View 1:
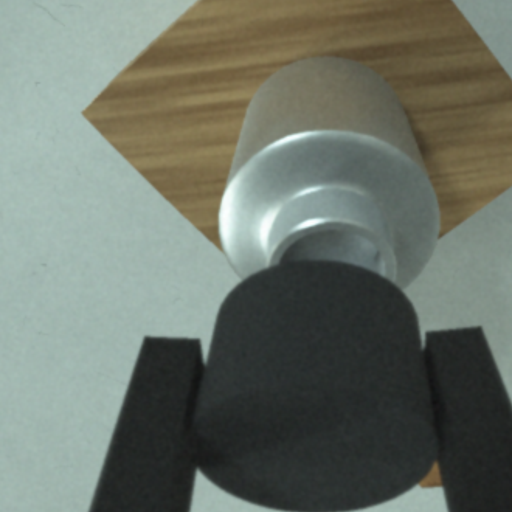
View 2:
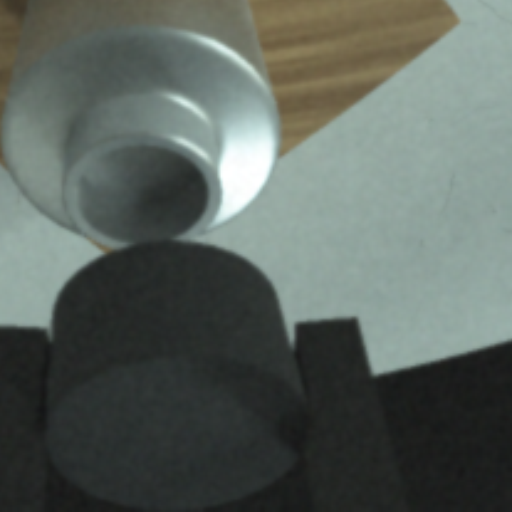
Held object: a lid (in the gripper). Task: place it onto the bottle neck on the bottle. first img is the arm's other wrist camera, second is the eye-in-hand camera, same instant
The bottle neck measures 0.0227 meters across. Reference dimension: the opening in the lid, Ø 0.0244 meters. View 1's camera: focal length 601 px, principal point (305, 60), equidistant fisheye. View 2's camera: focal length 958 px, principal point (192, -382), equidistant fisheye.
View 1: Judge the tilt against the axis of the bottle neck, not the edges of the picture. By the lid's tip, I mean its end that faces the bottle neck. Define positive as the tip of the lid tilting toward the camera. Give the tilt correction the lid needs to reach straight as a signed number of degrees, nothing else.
-2
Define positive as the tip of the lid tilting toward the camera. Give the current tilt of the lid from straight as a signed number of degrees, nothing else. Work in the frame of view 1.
2
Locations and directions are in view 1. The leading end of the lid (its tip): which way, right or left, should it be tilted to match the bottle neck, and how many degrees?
Left, 2°
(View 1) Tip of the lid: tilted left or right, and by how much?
Right by 2°
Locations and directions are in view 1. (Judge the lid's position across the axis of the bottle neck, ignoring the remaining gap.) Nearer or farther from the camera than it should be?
nearer
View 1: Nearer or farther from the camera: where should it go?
farther
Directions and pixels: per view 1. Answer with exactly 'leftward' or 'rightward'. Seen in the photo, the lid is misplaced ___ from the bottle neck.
leftward
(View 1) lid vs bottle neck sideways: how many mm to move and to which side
2.4 mm, right
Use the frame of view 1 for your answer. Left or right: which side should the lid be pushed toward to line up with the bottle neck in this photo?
right
